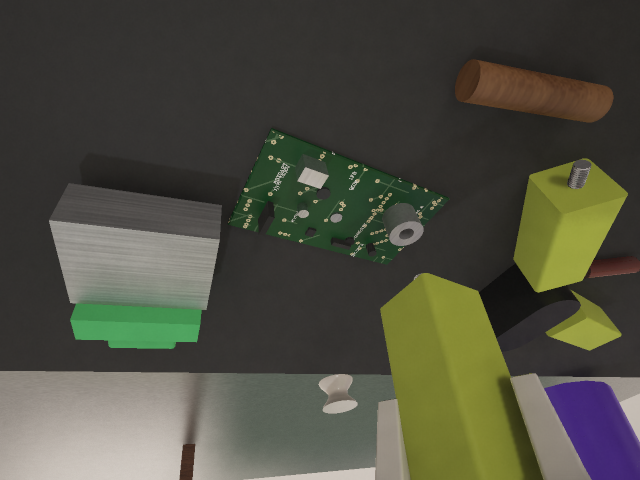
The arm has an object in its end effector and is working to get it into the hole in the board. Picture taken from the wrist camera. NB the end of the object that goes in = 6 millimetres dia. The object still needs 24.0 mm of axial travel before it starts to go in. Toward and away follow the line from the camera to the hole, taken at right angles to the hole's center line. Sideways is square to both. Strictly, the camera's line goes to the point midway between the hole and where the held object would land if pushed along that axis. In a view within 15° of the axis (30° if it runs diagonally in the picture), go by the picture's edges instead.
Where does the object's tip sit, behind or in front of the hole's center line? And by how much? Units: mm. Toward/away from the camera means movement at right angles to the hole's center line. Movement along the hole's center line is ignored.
In front, 2.5 mm

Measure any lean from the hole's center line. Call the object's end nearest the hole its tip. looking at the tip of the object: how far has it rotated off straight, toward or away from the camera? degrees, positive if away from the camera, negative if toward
+3°

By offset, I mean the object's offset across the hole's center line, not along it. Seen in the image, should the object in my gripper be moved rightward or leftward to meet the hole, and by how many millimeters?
Rightward, 1.3 mm

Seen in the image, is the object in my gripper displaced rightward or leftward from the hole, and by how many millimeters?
Leftward, 1.3 mm

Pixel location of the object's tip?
(421, 277)

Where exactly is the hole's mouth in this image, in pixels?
(406, 234)

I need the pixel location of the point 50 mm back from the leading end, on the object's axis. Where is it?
(461, 423)

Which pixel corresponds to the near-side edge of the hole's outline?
(404, 229)

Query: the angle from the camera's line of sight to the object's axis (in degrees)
55°

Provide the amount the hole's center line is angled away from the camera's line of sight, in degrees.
51°

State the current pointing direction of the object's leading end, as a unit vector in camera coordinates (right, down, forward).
[-0.03, -0.73, 0.69]

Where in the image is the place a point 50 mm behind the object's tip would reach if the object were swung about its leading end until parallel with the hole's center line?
(483, 421)

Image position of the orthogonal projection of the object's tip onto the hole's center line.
(426, 279)

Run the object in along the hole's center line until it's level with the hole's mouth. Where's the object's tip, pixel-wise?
(402, 231)
